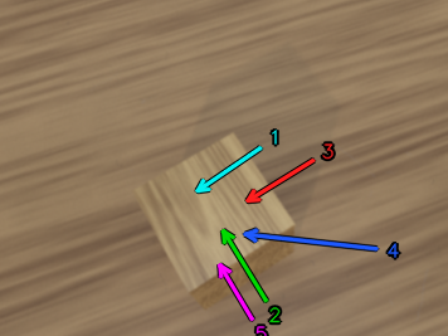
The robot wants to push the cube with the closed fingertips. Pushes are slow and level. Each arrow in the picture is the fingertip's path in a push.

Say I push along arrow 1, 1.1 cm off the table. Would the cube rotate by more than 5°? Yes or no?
Yes
